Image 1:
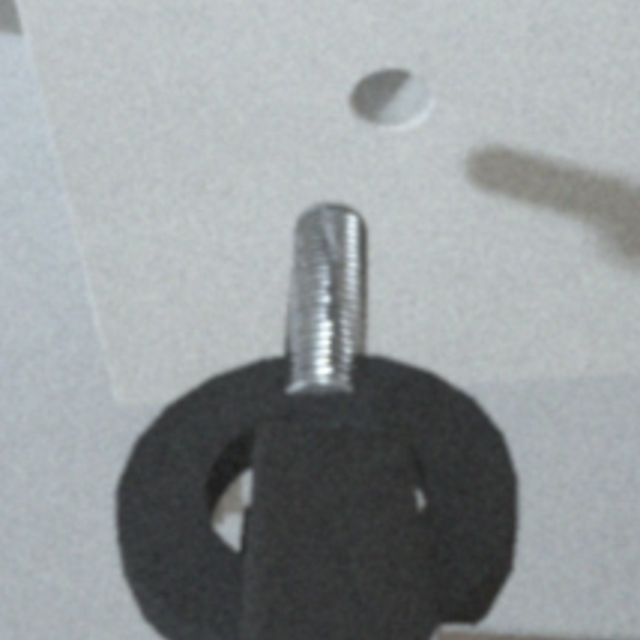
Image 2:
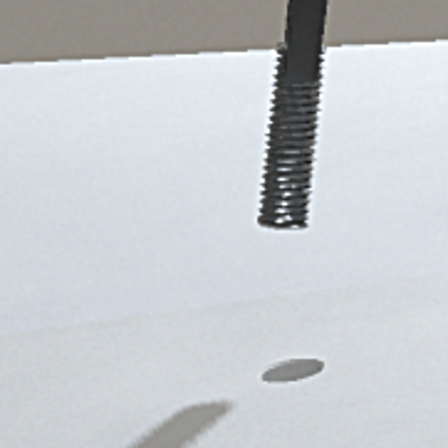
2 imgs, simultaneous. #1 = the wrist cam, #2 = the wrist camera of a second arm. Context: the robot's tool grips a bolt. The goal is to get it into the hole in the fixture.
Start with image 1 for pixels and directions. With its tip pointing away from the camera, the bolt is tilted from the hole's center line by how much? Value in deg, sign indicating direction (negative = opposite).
12
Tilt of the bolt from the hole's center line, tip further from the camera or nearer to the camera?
further
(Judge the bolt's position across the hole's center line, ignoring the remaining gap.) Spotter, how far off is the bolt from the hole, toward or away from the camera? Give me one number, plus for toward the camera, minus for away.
+0.9 mm
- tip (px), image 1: (331, 229)
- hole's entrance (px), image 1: (391, 100)
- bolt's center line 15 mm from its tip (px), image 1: (326, 321)
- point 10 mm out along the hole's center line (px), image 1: (398, 162)
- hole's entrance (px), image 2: (291, 370)
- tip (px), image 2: (282, 225)
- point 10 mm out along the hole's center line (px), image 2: (284, 305)
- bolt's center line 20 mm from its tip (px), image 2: (296, 95)
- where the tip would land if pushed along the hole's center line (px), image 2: (296, 352)
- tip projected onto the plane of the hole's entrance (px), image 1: (324, 99)
